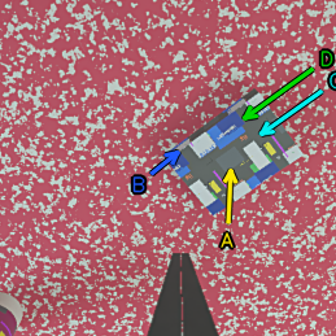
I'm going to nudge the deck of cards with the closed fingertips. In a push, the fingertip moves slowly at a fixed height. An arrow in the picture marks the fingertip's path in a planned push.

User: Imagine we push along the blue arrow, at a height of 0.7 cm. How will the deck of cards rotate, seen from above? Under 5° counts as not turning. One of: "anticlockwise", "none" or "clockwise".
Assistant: clockwise
